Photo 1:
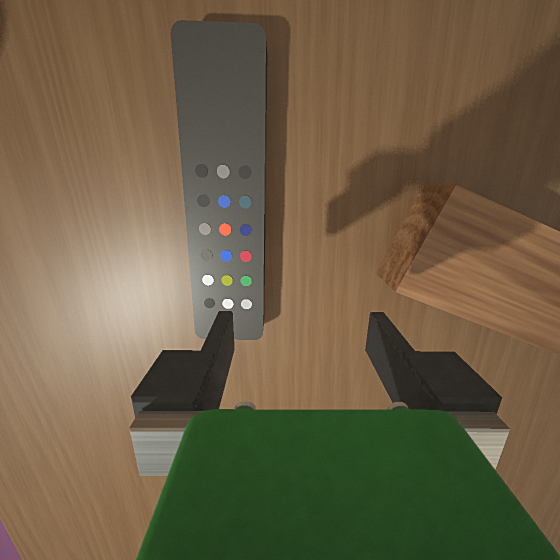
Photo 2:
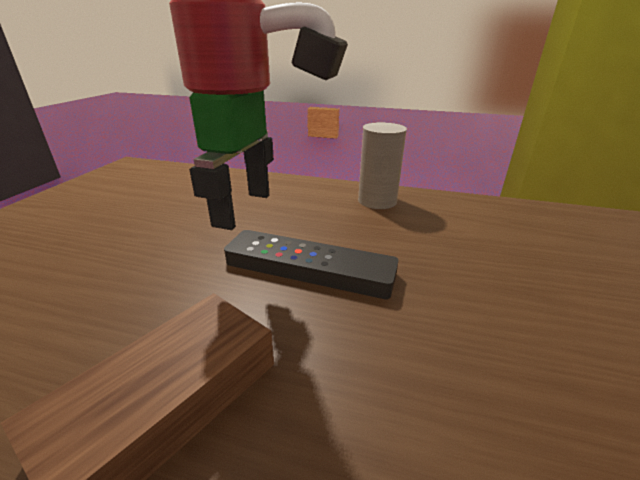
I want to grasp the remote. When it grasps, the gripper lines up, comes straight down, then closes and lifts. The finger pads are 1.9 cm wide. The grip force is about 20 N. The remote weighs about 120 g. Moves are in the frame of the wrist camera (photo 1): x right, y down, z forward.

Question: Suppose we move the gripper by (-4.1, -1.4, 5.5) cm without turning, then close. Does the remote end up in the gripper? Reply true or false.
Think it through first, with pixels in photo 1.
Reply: Open fingertips: (182, 292) and (273, 292)
Their height above the table: 2.2 cm
Way in: clear.
Between the pads: nothing. They close 0.3 cm short of it.
Answer: false
